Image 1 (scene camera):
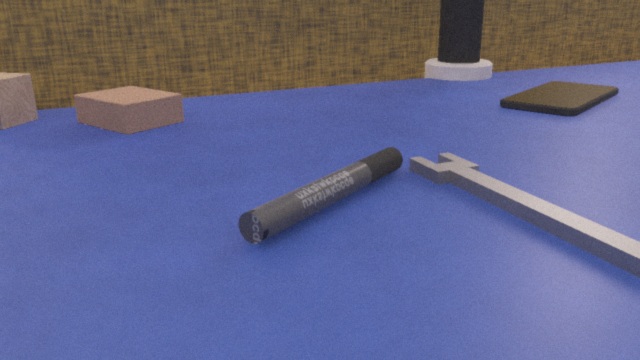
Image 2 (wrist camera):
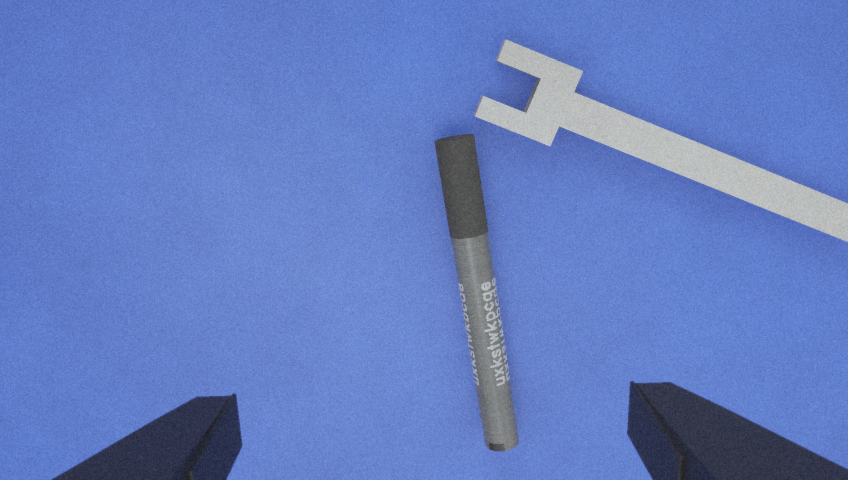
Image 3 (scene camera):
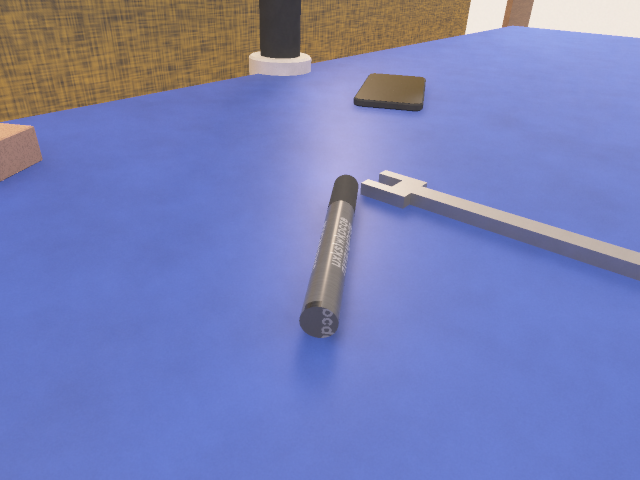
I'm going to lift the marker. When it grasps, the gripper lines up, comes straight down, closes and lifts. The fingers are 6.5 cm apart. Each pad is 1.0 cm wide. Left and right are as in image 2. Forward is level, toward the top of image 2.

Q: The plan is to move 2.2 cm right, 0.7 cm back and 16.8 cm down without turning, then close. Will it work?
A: Yes.
